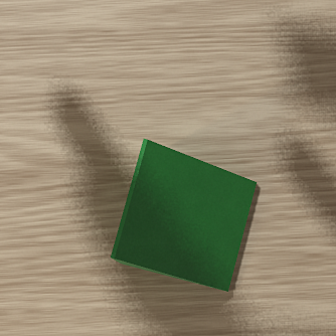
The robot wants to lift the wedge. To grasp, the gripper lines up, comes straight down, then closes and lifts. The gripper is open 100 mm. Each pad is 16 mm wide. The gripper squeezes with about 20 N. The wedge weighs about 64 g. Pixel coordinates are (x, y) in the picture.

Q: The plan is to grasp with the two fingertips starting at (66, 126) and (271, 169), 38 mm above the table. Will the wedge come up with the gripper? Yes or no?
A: No
